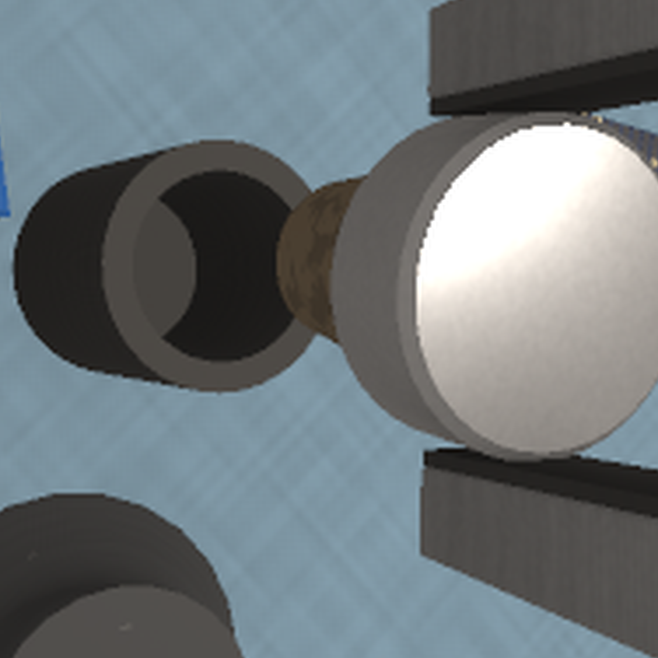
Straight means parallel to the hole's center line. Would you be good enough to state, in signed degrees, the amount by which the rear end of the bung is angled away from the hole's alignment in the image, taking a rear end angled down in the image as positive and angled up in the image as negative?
+5°

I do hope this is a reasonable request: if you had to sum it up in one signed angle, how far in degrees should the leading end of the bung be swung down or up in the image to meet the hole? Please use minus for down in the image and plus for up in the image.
-5°

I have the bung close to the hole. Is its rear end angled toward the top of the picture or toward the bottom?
Bottom

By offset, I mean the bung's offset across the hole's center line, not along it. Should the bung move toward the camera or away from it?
toward

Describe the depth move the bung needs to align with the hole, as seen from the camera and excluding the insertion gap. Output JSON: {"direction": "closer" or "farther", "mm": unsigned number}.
{"direction": "closer", "mm": 7}

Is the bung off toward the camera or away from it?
away
